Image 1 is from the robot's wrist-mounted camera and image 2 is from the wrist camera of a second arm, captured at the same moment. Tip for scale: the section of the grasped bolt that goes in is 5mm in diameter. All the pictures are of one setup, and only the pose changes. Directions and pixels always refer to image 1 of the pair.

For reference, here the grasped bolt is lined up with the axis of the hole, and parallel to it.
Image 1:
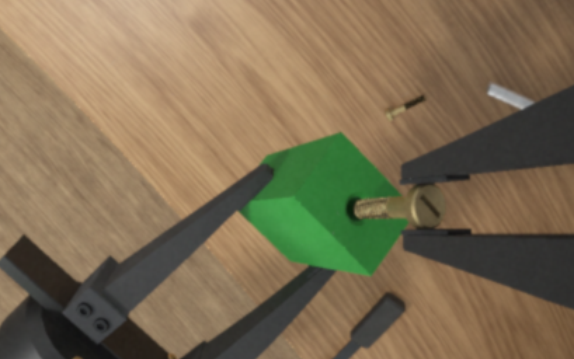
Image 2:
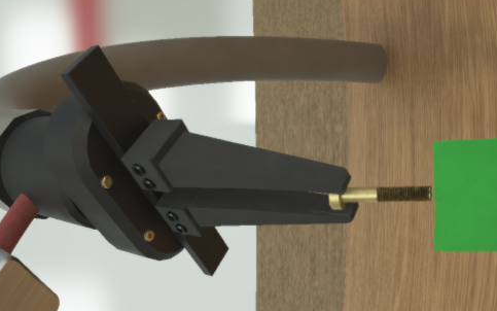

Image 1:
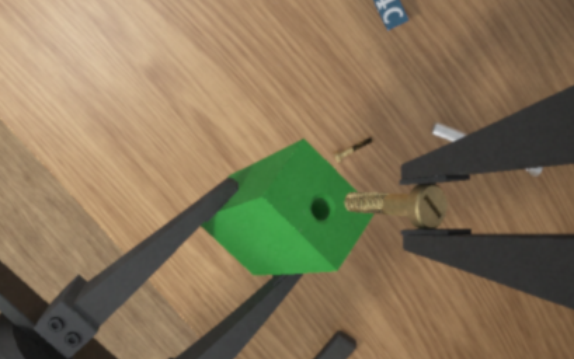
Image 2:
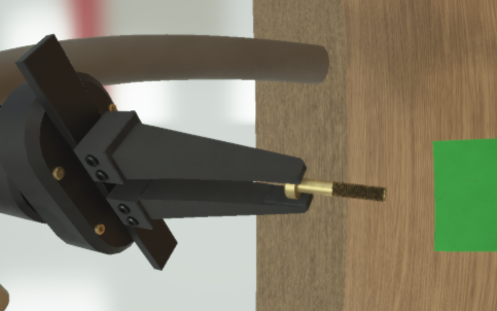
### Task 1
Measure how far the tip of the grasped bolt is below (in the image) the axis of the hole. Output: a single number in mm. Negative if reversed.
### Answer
0.2
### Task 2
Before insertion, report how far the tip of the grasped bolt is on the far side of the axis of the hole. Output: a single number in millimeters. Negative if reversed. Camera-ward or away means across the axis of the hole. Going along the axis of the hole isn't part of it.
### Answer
-0.5
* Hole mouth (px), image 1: (322, 208)
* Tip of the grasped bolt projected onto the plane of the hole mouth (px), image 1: (321, 209)

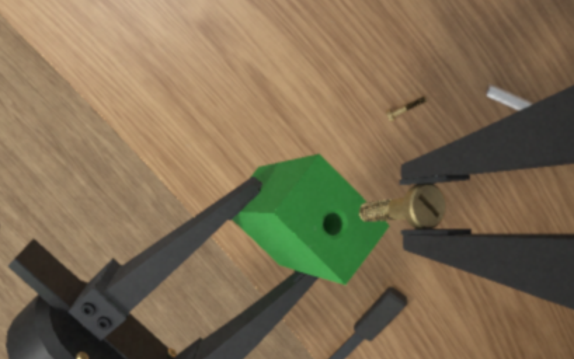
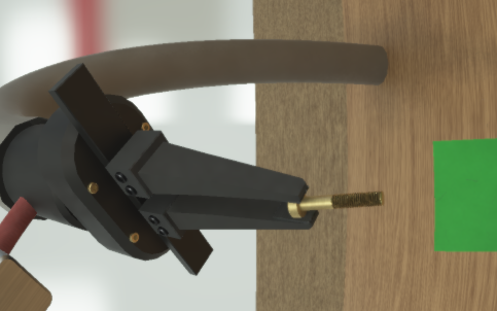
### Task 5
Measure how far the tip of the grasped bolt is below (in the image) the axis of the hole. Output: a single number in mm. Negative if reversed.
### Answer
-3.6
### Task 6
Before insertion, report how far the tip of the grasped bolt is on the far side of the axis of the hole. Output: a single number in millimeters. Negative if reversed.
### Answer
1.3
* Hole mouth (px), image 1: (334, 224)
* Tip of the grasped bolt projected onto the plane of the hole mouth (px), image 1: (339, 211)
